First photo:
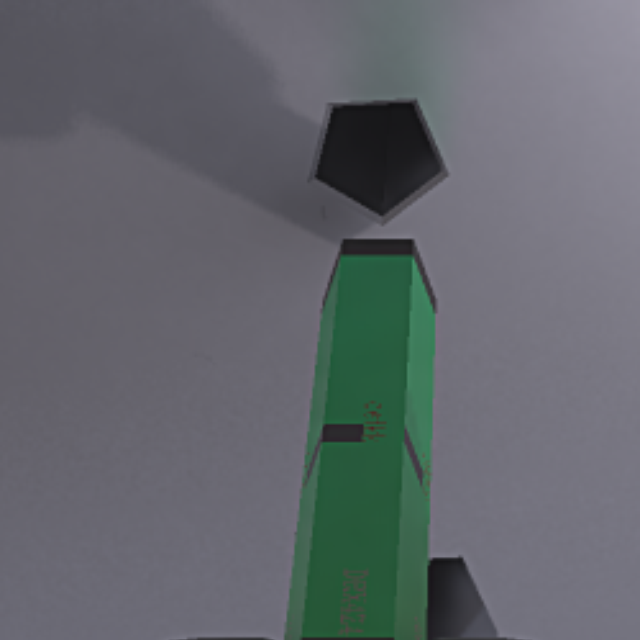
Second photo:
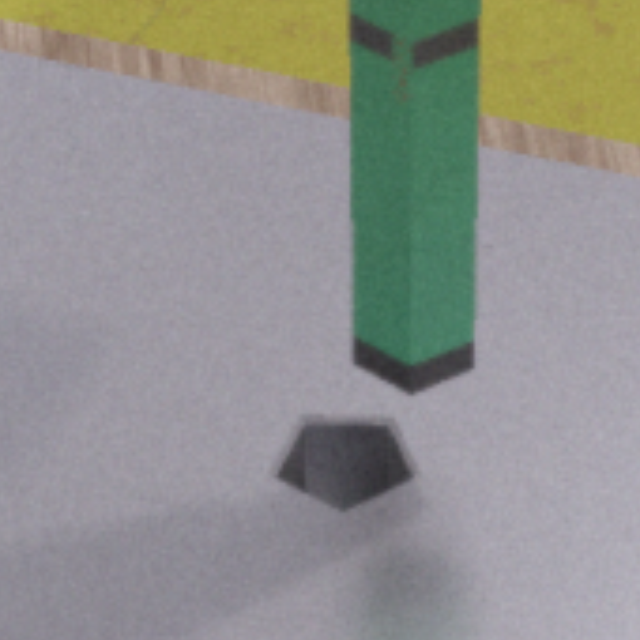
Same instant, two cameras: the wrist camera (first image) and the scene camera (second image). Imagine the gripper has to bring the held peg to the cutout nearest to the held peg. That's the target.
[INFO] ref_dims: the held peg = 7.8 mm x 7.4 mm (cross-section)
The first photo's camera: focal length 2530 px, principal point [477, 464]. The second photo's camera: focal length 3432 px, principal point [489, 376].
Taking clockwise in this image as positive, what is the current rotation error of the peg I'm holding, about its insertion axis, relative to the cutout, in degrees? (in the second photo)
+3°

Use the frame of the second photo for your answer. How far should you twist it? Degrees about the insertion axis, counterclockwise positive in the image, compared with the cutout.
+3

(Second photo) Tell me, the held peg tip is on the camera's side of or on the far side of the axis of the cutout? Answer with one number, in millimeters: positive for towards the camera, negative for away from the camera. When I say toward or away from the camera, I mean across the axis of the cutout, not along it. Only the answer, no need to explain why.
1.4

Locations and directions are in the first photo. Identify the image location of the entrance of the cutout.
[376, 157]

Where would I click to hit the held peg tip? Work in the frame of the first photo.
[379, 280]

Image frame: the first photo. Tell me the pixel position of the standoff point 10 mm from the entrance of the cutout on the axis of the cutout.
[371, 218]

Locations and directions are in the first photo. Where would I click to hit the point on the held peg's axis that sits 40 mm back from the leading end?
[355, 606]

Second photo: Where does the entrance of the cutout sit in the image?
[345, 457]

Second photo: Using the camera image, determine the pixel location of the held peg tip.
[414, 359]

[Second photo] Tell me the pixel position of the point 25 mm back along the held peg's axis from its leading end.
[415, 39]

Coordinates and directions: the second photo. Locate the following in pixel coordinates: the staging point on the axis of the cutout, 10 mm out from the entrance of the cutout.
[343, 342]

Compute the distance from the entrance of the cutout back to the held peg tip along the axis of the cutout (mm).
9.7 mm

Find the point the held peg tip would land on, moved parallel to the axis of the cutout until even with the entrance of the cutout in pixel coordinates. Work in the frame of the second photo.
[414, 471]

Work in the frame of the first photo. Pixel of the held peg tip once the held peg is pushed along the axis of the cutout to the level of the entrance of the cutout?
[383, 219]
